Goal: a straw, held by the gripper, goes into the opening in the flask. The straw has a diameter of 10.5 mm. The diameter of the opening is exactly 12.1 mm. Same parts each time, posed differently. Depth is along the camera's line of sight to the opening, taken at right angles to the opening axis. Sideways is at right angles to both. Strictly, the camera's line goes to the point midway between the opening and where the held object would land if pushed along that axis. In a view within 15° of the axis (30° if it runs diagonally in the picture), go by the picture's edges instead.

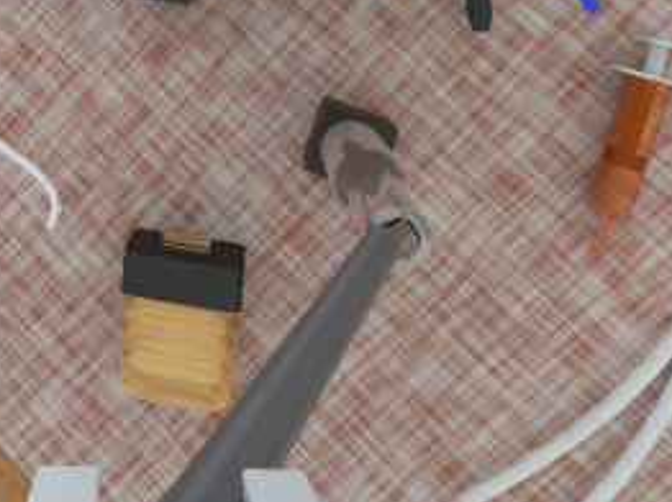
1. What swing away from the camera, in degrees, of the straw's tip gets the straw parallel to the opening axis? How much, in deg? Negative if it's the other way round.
-10.9
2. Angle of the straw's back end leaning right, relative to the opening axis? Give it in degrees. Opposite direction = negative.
-17.3

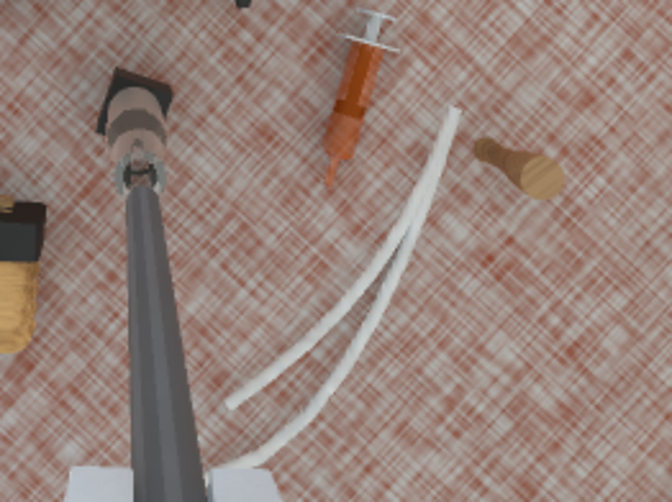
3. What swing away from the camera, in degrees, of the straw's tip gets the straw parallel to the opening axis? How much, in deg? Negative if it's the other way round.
0.0
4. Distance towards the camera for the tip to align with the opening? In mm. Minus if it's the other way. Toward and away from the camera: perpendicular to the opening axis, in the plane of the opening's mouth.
0.0
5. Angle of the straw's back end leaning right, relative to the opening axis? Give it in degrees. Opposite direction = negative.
0.0

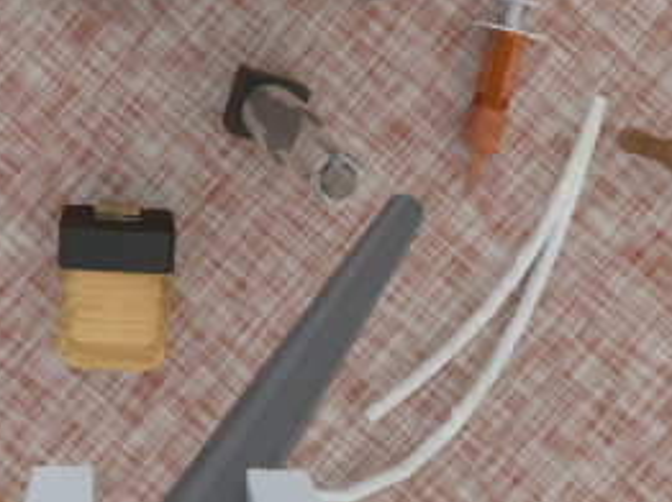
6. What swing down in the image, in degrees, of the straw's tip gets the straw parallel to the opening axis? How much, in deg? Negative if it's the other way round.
2.3
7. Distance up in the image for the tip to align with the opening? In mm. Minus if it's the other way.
0.0
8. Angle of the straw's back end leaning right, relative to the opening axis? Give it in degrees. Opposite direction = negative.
-34.6

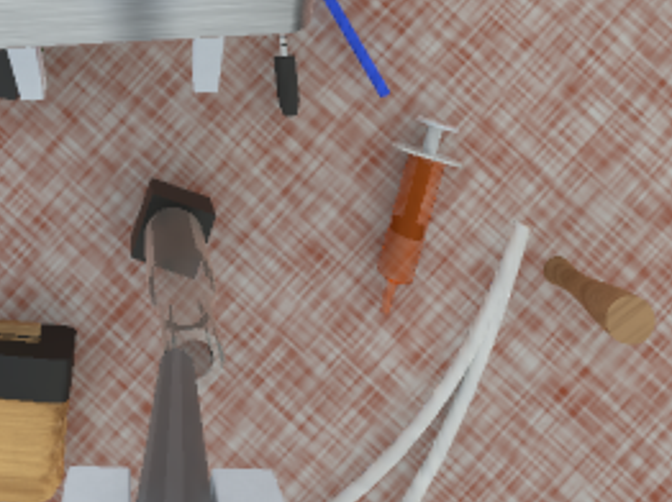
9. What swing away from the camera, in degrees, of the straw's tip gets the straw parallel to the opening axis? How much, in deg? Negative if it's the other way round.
-21.7
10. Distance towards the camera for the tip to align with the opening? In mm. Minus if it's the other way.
-1.4
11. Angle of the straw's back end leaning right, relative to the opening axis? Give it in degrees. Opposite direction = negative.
-0.7

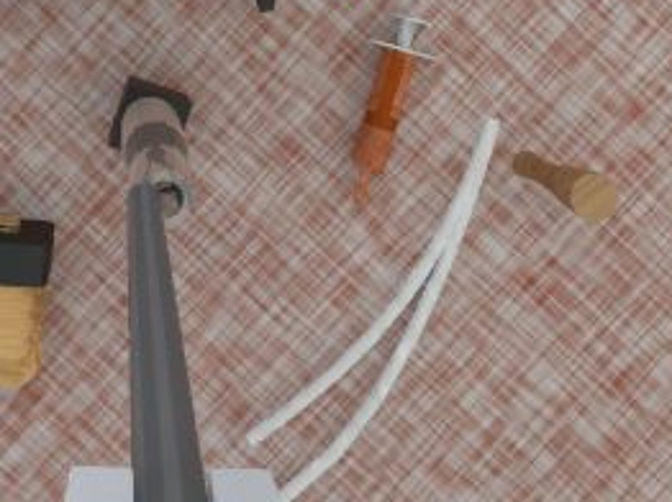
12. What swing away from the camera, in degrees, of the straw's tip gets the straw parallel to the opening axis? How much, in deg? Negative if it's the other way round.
0.9
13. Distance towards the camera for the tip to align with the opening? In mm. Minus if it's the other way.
-1.0
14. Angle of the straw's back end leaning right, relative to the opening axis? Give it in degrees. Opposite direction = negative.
-0.2

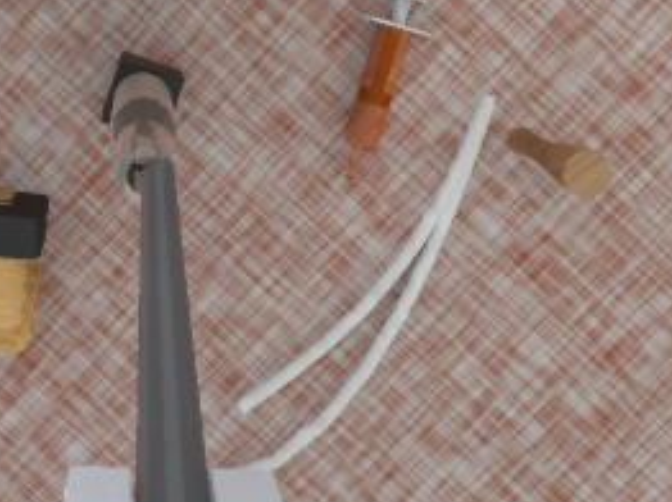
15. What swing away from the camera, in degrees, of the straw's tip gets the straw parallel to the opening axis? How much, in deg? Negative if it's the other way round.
1.8
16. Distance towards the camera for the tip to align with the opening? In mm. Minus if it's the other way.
0.5
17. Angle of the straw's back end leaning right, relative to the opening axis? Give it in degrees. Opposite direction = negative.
-1.2

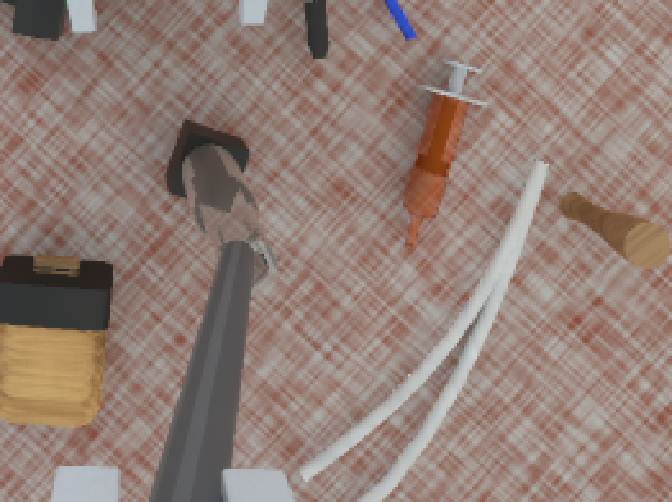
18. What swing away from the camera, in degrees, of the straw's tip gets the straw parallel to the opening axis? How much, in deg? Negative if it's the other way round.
-12.0
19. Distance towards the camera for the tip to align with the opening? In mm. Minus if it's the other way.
-9.7
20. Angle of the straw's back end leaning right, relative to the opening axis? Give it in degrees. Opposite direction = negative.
-9.1

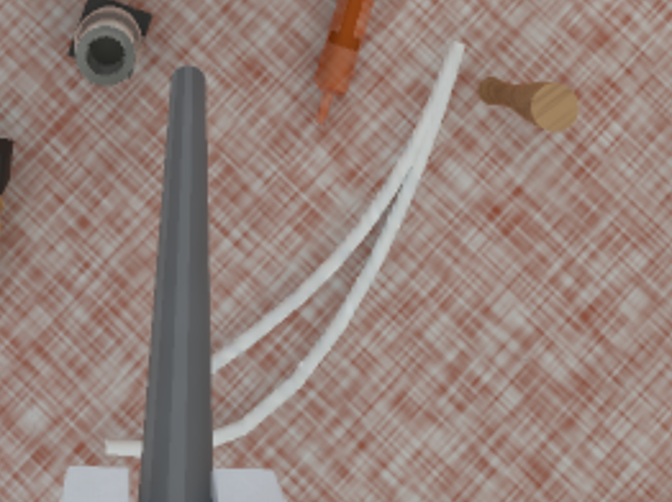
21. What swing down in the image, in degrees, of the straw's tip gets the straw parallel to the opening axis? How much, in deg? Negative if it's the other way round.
21.7
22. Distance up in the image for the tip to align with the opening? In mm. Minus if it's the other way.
7.1
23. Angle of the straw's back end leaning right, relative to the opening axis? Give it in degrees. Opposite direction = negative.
-6.2
